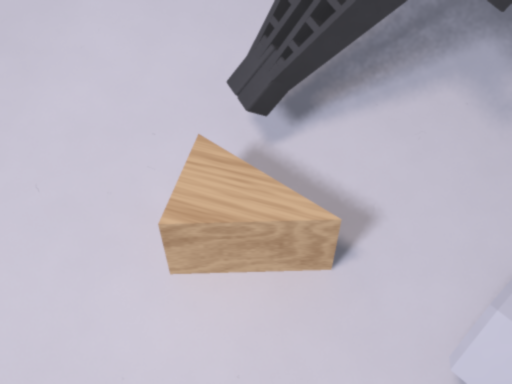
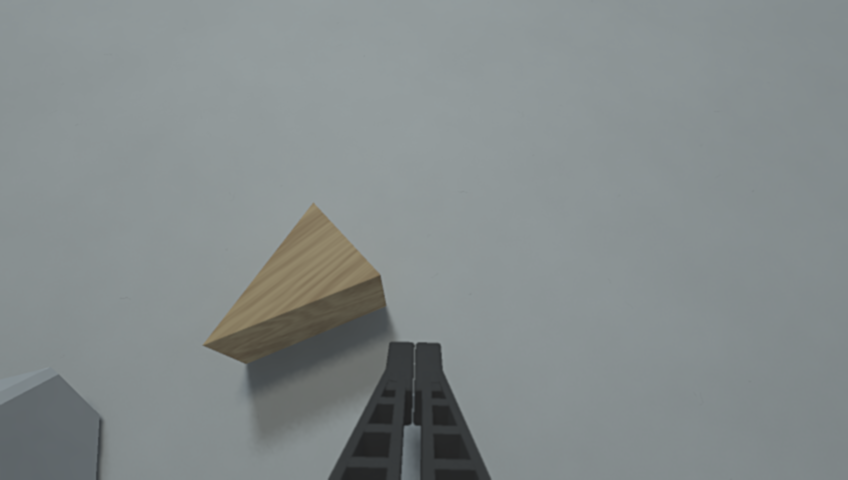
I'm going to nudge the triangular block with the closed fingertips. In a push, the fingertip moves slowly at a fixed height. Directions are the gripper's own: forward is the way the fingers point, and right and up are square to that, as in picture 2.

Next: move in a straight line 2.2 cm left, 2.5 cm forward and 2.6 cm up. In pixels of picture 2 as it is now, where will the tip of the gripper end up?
[362, 265]

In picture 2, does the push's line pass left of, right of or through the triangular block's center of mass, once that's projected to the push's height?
Right of it

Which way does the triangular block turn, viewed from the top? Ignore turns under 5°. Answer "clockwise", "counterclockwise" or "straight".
counterclockwise
